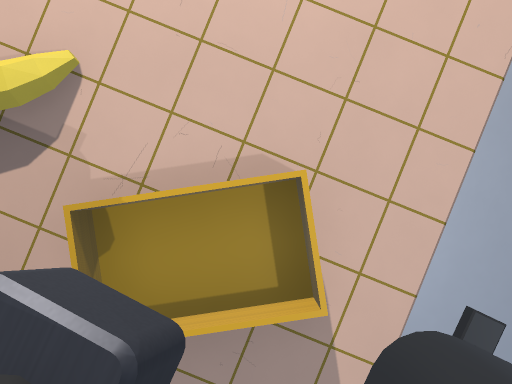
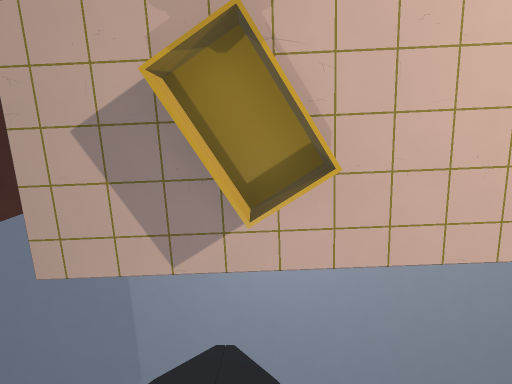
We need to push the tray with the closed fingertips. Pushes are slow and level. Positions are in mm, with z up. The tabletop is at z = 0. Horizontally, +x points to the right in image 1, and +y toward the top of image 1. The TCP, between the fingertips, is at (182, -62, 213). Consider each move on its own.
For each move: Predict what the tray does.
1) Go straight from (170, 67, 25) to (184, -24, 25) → It slides, and turns clockwise by about 35° (seen from above).
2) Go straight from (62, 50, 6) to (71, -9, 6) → It slides, and turns counterclockwise by about 25° (seen from above).
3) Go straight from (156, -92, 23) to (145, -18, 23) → It slides, and turns counterclockwise by about 35° (seen from above).
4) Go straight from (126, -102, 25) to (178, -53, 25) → It slides, and turns counterclockwise by about 15° (seen from above).
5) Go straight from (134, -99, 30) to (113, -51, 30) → It slides along with almost no turn.
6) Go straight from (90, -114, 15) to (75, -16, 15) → It slides, and turns clockwise by about 40° (seen from above).
